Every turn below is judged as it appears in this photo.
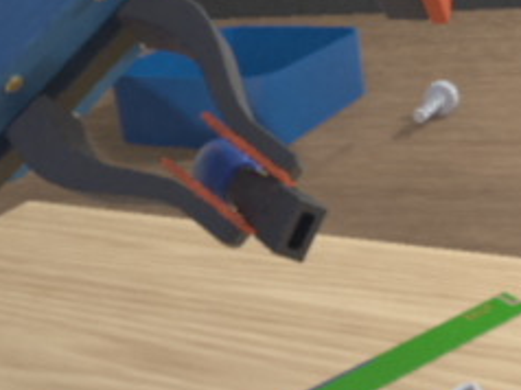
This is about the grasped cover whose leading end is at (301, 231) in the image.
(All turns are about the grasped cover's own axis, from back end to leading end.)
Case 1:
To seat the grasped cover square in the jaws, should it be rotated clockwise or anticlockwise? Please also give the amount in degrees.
Clockwise, 15.7°
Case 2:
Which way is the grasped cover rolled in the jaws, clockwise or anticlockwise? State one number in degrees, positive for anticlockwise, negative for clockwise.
15.7
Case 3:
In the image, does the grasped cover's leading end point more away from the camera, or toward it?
Toward
